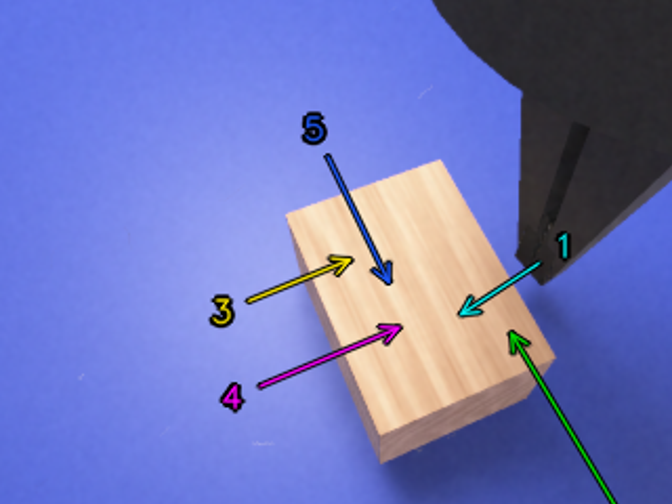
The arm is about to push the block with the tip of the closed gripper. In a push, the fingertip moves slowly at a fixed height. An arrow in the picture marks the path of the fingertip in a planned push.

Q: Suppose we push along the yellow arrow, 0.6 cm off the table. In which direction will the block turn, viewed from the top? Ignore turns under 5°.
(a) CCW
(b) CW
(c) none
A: b
